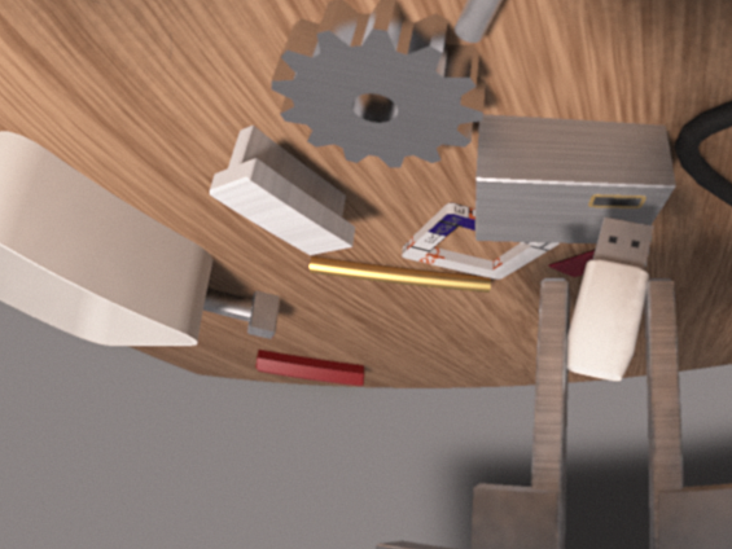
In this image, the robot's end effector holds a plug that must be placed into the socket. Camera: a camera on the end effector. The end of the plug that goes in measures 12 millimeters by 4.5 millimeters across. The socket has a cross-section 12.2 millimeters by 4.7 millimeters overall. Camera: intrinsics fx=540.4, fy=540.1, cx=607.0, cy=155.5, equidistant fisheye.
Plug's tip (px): [628, 225]
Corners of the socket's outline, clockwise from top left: [595, 196], [642, 197], [638, 206], [591, 205]
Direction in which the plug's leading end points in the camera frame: [0.21, -0.78, 0.58]
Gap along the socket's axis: 8.5 mm
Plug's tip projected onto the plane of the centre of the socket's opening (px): [624, 194]

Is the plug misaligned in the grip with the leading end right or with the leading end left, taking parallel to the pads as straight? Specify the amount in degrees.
Right, 12.4°

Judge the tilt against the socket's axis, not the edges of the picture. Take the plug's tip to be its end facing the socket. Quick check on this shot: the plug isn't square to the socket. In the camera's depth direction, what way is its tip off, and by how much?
Away from the camera, 4.9°

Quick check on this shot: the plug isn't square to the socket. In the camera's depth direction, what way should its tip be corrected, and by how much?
Toward the camera, 4.9°

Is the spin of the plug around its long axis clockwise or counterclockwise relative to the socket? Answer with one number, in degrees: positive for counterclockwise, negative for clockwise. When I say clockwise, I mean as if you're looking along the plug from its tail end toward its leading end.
12.2

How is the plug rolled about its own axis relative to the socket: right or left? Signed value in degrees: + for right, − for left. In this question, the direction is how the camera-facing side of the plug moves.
-12.2

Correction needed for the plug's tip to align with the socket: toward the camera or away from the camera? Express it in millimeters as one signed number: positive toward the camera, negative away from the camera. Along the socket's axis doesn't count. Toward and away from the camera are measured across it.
-3.1

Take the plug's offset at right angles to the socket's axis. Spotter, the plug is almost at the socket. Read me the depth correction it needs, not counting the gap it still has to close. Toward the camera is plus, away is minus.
-3.1 mm
